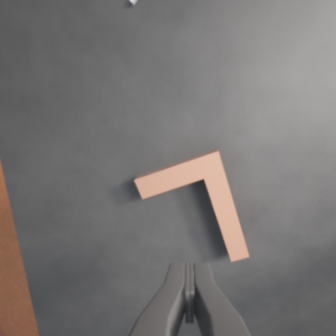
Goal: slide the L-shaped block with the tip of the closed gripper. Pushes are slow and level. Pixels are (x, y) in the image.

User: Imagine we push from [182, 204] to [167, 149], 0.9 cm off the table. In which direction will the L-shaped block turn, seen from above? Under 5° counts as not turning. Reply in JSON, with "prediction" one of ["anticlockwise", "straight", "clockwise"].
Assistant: {"prediction": "clockwise"}

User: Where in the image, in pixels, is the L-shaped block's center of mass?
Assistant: [205, 197]

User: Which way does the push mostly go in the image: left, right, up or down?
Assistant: up
